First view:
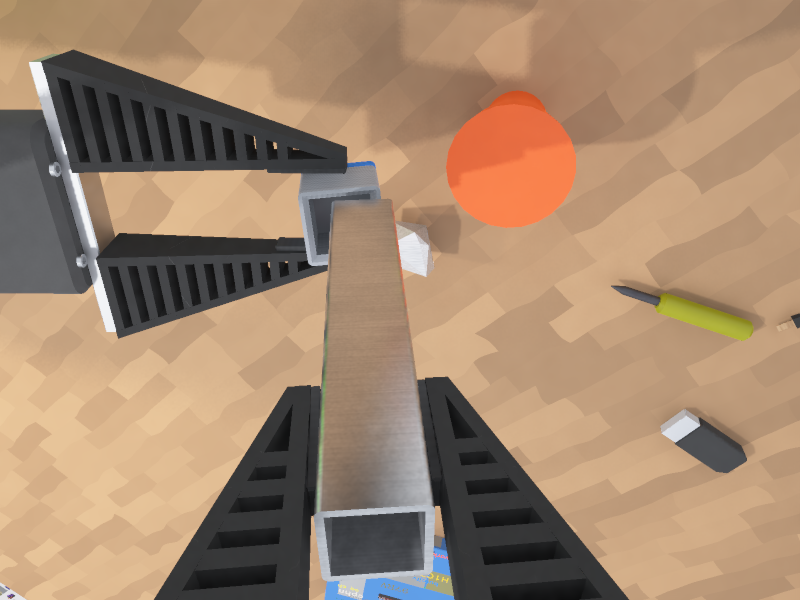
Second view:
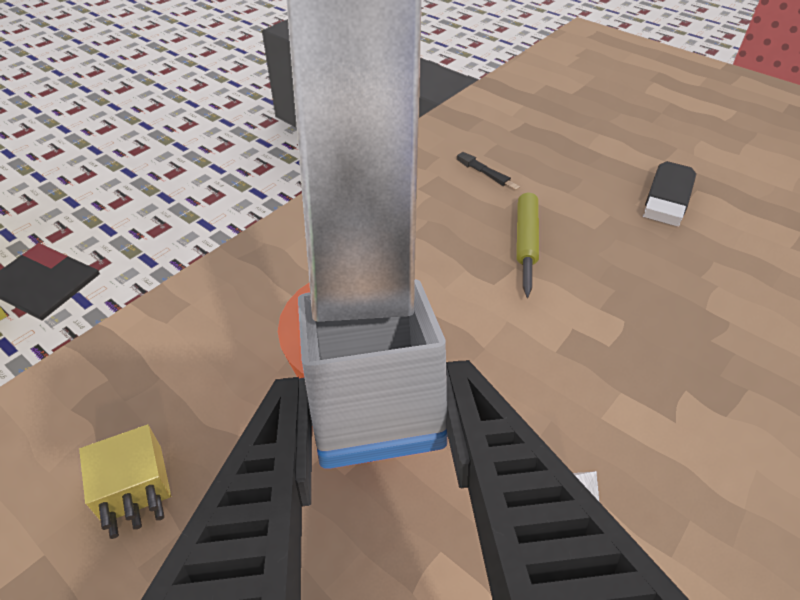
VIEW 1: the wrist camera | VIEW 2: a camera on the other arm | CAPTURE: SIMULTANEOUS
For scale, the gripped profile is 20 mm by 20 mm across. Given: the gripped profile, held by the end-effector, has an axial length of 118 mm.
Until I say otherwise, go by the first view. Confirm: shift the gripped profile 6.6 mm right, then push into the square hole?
Not yet. That move goes the wrong way. Swing the gripped profile's tail end 3° closer to the camera, pivoting on its leading end. Turn it 3° counterclockwise, as seen from its tail end. Shift the gripped profile 6.6 mm left. Then guide it straight in.
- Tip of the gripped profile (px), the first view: [363, 227]
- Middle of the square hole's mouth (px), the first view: [343, 227]
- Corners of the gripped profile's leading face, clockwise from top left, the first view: [330, 200], [392, 198], [393, 252], [335, 254]
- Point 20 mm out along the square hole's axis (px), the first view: [344, 253]
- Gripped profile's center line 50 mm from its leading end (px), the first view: [366, 314]
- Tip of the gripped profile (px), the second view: [360, 292]
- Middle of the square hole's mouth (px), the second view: [366, 317]
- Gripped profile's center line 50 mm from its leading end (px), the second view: [352, 32]
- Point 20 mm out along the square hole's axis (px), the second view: [357, 226]
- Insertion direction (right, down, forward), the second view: [0.05, 0.86, 0.51]
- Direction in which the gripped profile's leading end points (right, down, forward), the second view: [-0.01, 0.85, 0.53]
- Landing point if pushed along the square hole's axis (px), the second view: [361, 301]
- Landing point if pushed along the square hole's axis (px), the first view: [362, 224]
